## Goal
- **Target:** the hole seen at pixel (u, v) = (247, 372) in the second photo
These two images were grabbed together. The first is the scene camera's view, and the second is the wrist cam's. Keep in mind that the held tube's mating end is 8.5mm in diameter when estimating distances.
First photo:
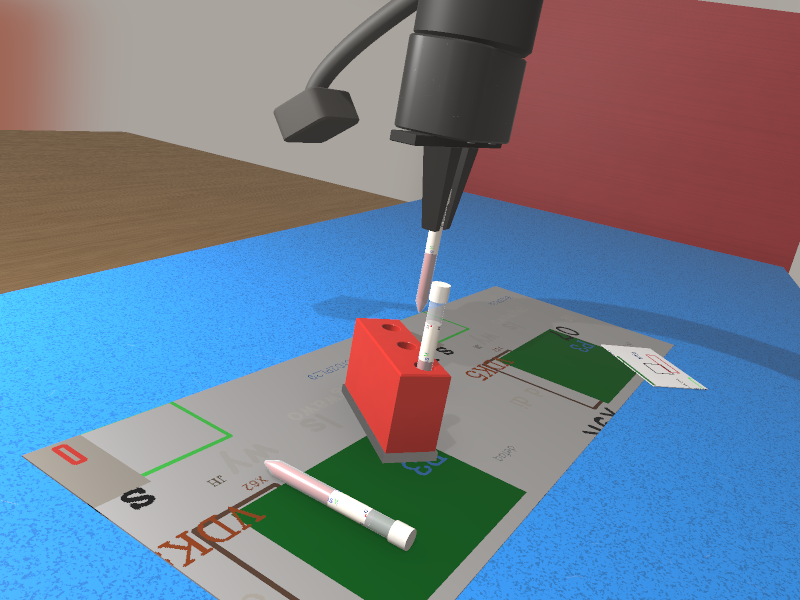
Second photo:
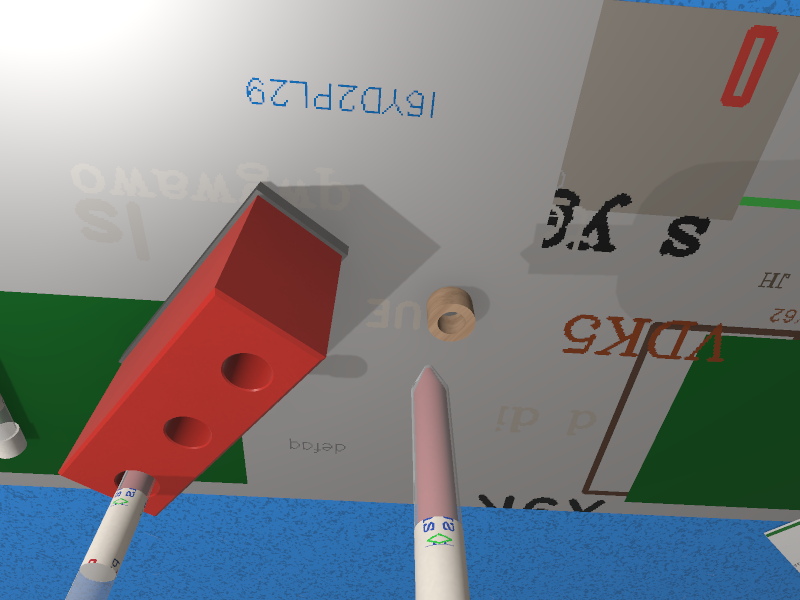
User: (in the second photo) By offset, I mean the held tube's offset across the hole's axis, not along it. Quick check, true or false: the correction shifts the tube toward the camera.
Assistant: False

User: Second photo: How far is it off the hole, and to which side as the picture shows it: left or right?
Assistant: 42 mm to the right

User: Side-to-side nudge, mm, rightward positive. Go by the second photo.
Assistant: -42 mm

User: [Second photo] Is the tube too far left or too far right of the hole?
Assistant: right
